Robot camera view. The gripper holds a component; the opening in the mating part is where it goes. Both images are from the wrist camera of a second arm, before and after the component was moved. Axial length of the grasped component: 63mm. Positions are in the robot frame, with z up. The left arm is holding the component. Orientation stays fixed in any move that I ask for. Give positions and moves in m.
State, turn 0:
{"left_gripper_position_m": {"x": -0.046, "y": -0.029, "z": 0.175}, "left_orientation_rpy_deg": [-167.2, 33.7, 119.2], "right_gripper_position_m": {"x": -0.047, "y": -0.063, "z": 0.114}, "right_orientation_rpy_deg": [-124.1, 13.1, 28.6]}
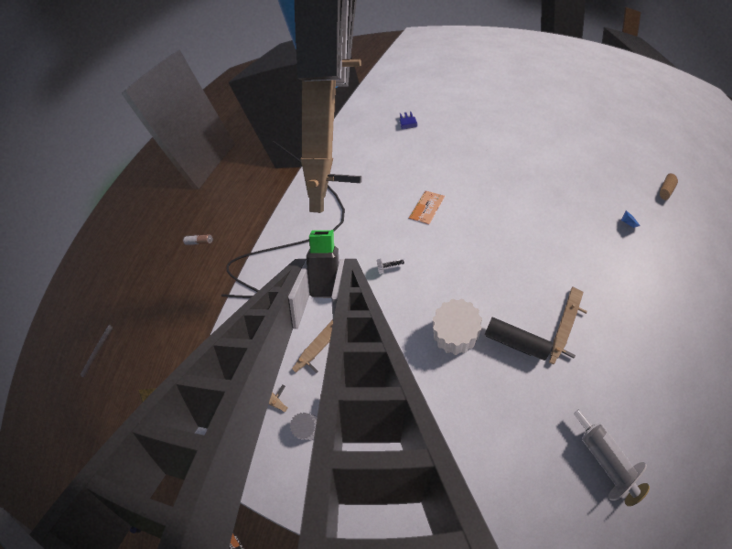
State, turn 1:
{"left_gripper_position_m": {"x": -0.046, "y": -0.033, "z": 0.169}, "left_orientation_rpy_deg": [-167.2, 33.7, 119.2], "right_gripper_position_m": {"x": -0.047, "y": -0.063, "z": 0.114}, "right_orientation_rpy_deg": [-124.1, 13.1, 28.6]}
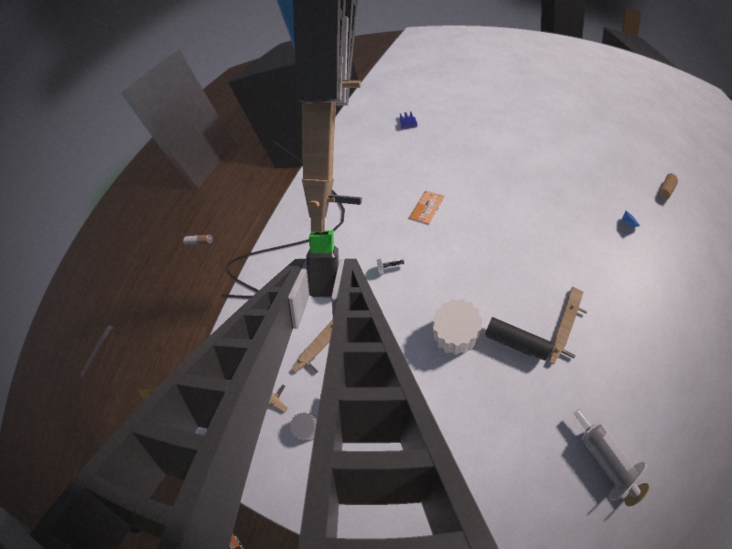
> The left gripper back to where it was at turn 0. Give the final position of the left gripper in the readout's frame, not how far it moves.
{"x": -0.046, "y": -0.029, "z": 0.175}
